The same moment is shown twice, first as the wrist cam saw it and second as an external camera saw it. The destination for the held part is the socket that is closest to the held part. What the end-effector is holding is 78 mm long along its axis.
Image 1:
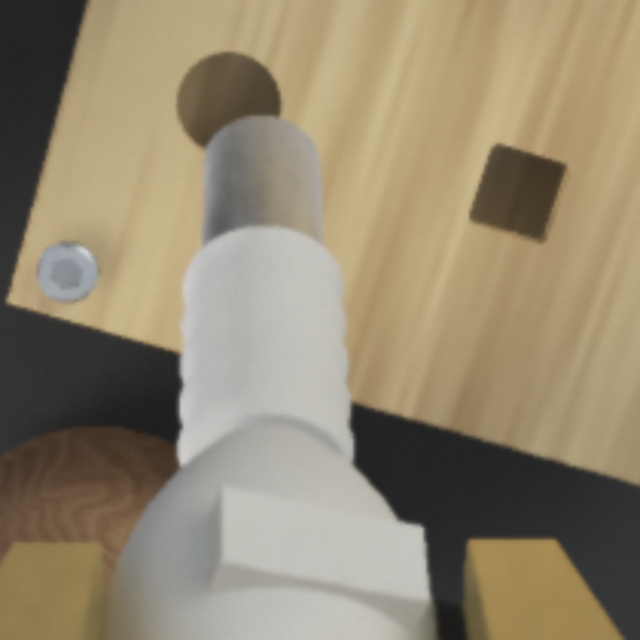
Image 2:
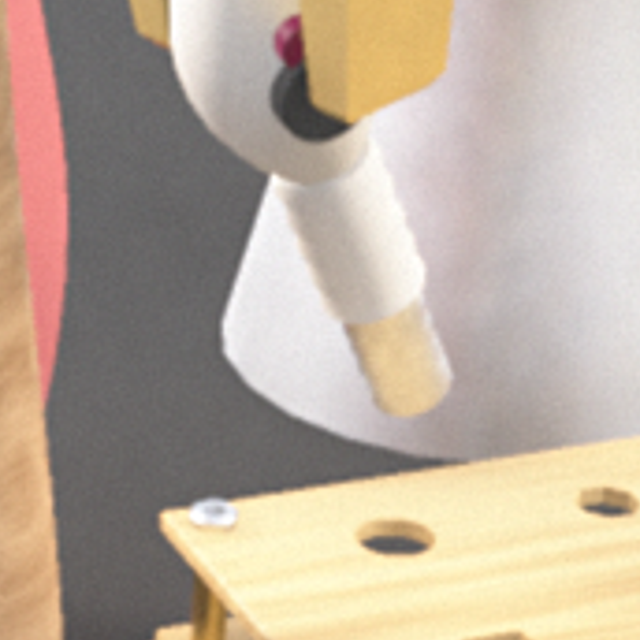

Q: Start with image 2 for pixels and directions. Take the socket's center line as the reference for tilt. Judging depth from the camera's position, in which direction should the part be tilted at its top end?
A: Away from the camera's position

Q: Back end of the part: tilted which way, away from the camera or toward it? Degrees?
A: Toward the camera, 20°

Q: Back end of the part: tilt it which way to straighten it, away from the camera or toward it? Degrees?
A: Away from the camera, 20°

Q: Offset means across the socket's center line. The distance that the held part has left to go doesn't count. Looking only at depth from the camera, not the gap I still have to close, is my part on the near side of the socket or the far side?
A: It's on the near side.

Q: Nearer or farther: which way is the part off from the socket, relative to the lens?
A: Nearer

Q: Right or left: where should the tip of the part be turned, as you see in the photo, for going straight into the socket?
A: left

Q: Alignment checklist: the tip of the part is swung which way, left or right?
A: right

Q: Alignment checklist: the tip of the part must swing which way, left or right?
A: left

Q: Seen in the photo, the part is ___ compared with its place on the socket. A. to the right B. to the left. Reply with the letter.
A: A
